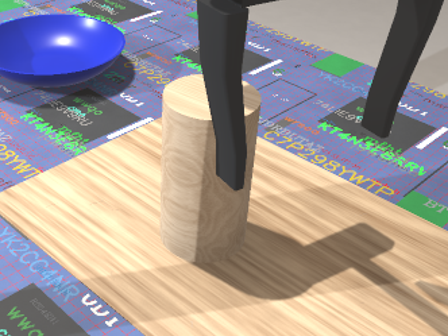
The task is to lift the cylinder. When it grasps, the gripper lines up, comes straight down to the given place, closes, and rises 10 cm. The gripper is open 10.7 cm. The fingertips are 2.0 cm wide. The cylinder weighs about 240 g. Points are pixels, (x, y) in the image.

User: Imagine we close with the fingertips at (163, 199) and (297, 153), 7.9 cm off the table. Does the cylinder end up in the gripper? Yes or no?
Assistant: No
